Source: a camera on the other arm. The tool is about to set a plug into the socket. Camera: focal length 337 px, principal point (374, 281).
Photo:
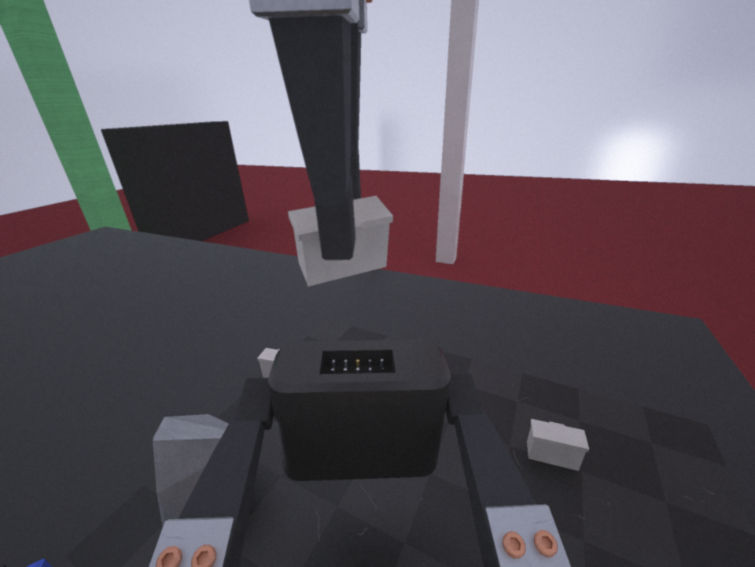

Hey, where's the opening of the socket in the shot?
(357, 361)
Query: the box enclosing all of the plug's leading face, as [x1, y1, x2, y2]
[298, 246, 386, 287]
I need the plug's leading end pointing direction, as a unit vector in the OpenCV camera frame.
[-0.03, 0.73, 0.68]
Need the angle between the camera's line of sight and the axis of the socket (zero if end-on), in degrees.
49°
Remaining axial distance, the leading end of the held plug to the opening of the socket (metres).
0.0340 m
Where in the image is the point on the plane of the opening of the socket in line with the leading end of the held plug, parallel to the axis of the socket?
(345, 354)
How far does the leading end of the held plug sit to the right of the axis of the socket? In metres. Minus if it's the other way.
-0.0042
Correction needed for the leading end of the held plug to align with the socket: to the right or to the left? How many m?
Right, 0.0042 m
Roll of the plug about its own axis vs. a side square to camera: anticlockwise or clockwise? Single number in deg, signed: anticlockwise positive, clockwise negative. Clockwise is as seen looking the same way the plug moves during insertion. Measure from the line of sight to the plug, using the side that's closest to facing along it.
18
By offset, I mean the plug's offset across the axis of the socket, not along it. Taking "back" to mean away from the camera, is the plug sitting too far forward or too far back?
too far back
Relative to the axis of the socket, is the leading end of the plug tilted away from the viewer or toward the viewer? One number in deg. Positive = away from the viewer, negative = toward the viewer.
15
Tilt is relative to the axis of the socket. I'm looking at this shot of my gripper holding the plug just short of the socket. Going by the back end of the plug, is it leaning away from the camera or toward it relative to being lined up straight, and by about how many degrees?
Toward the camera, 15°
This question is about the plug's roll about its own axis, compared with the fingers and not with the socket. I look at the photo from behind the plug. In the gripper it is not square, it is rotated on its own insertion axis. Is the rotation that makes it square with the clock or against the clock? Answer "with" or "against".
with
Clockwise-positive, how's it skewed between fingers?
-25°
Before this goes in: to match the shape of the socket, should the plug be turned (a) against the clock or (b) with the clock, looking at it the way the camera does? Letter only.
b
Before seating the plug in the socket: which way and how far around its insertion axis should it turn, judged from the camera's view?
clockwise 21°
